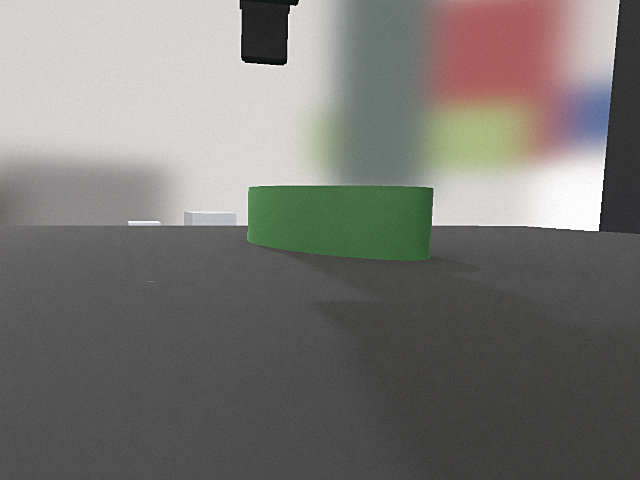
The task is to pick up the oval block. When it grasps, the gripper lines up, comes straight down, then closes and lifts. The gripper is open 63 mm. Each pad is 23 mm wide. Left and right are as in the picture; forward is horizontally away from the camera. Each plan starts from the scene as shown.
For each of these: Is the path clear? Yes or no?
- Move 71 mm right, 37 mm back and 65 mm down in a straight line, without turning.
Yes
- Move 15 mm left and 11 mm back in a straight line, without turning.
Yes
